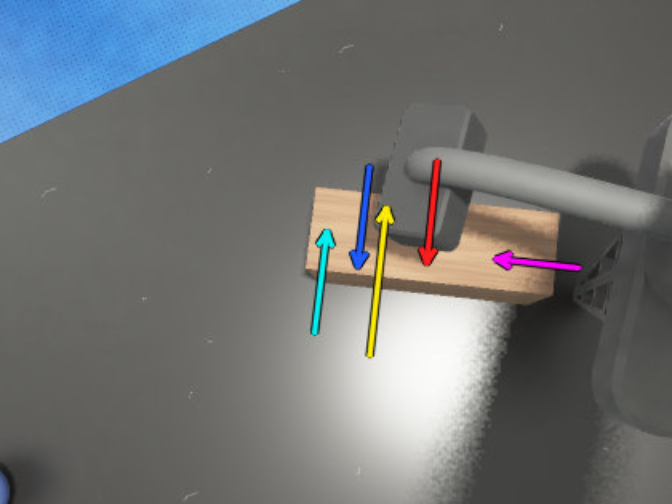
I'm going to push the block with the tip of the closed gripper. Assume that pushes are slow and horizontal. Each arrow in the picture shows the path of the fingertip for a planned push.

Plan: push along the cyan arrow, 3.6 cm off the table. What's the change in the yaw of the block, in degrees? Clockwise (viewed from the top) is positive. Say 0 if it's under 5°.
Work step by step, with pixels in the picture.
The push goes from (314, 332) to (327, 232).
In the picture, it goes mostly up.
The center of mass is at (429, 250).
The push's line passes left of the center of mass.
Pushing up, left of the center of mass, turns it clockwise.
Answer: 21
